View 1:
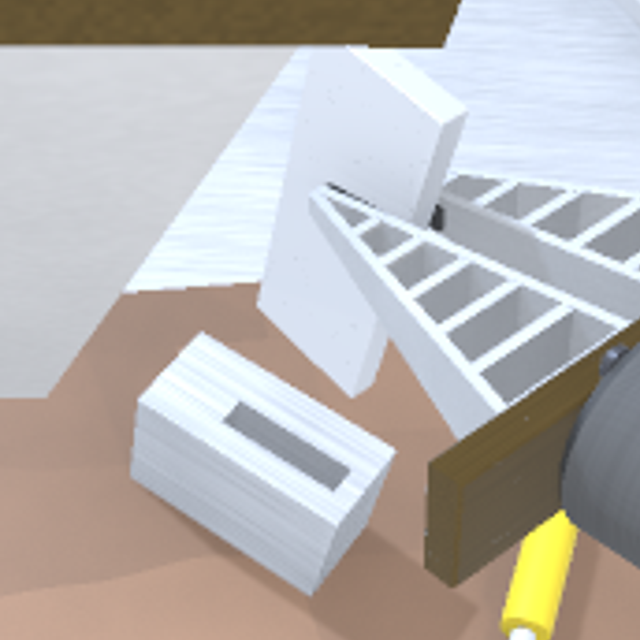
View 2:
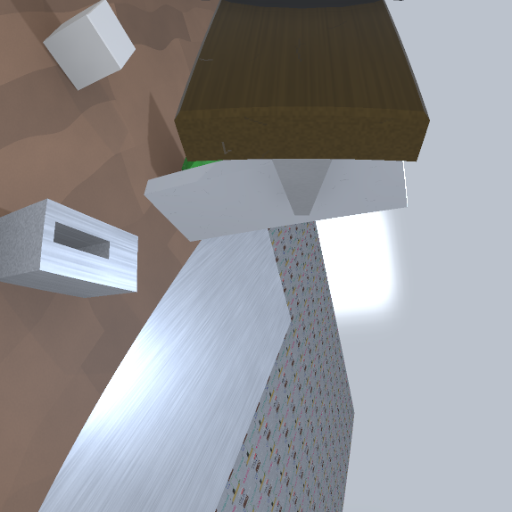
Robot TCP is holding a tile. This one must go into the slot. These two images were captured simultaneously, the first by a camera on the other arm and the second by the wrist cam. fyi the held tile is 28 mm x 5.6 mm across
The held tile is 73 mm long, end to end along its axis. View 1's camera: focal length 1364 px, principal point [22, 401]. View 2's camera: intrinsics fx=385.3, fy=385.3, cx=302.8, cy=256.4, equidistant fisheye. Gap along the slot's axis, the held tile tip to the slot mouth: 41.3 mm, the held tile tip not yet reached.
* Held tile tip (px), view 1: [313, 345]
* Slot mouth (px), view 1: [286, 445]
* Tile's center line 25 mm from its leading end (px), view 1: [335, 264]
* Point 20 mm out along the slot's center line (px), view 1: [300, 394]
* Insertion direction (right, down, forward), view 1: [0.01, 0.56, 0.83]
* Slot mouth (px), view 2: [83, 241]
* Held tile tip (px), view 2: [169, 213]
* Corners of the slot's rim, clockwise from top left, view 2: [55, 221], [109, 241], [108, 259], [53, 241]
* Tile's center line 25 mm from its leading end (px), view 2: [239, 198]
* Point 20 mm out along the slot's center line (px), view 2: [121, 232]
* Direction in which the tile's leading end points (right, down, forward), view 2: [-0.96, 0.13, 0.24]
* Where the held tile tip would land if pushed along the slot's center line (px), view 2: [82, 233]
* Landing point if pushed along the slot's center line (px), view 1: [282, 455]
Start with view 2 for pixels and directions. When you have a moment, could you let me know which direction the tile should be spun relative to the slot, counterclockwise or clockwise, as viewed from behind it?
Counterclockwise
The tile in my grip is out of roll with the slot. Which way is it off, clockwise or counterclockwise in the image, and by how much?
Clockwise, by 16°.
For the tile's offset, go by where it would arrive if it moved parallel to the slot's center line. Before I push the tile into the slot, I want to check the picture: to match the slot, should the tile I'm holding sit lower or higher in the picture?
lower
